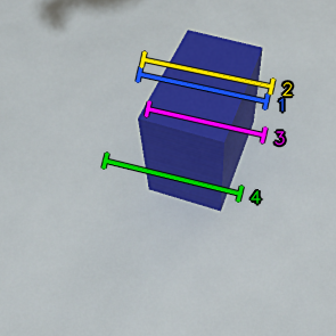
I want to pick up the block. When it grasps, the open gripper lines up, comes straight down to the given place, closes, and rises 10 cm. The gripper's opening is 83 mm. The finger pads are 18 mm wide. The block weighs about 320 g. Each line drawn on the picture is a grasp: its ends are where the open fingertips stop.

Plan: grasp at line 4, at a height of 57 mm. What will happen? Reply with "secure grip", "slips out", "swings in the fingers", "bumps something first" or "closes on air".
closes on air
